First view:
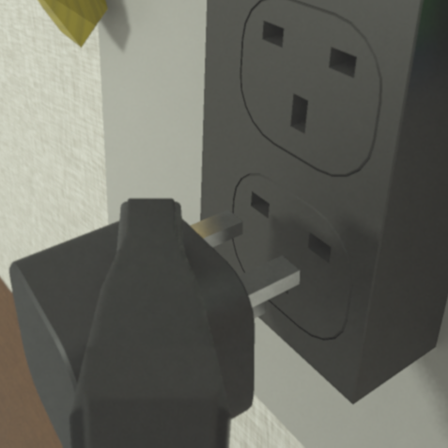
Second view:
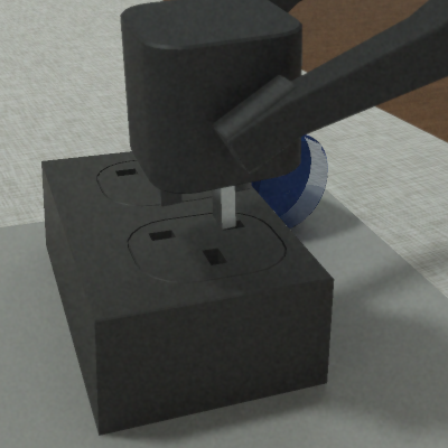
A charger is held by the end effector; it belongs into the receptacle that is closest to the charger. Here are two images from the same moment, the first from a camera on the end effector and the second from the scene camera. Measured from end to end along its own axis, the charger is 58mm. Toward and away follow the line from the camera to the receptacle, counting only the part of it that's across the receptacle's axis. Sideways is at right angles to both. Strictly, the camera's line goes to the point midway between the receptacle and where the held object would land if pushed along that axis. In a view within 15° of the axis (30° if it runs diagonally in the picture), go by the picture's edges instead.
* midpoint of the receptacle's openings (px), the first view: (285,254)
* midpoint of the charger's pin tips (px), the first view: (262,273)
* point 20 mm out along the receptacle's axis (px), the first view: (226,282)
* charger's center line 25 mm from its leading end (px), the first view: (179,313)
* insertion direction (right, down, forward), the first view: [0.84, -0.23, 0.50]
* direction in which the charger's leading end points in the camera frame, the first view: [0.87, -0.25, 0.43]
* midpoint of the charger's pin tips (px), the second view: (215,210)
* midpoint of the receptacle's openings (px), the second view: (206,244)
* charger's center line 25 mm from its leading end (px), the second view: (213,132)
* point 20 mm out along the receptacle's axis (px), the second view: (207,182)
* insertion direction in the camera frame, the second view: [-0.03, 0.95, 0.31]
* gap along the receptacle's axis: 11 mm
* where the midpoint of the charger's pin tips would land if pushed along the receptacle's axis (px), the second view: (215,242)
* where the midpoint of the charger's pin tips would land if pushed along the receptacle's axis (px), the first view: (292,258)
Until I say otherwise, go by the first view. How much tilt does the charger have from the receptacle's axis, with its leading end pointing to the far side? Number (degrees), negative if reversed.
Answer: -5
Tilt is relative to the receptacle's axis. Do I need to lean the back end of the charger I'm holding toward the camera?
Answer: Yes.
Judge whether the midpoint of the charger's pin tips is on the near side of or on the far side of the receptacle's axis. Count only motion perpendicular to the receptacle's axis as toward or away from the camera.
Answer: near side
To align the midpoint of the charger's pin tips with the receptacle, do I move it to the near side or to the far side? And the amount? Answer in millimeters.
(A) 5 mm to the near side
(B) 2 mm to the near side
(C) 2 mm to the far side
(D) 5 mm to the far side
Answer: C
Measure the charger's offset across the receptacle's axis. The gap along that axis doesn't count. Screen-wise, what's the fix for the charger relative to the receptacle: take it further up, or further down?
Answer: Take it further up on the screen.
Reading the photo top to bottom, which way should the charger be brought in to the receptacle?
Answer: Toward the top
